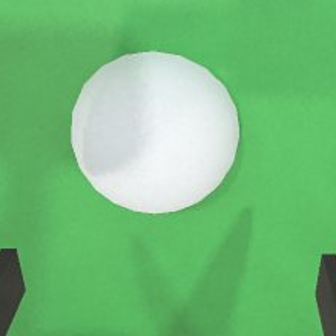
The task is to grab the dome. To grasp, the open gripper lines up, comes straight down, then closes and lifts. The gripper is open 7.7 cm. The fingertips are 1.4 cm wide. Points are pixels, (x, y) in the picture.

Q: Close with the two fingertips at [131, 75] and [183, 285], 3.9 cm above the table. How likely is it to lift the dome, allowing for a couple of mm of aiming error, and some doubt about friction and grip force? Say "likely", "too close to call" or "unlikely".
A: unlikely
